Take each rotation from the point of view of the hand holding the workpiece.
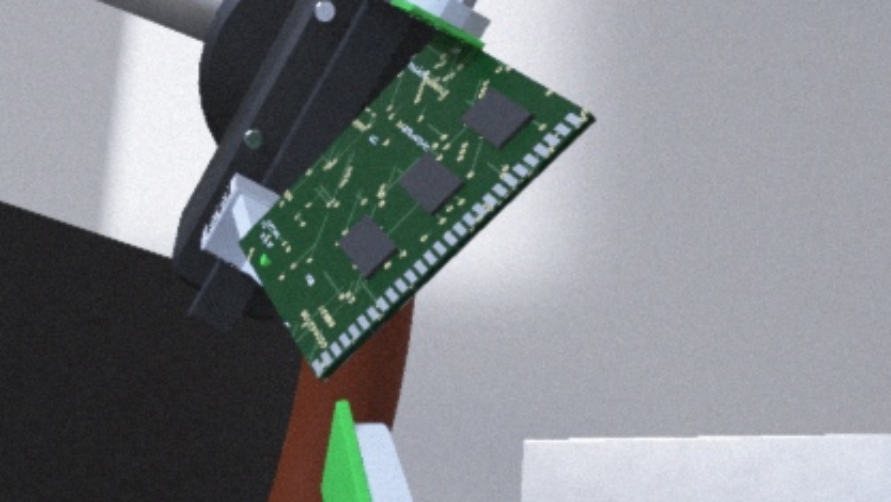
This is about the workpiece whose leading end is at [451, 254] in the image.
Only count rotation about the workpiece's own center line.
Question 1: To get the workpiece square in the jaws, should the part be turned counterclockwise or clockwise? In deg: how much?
15° clockwise
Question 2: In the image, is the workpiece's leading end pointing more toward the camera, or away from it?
toward
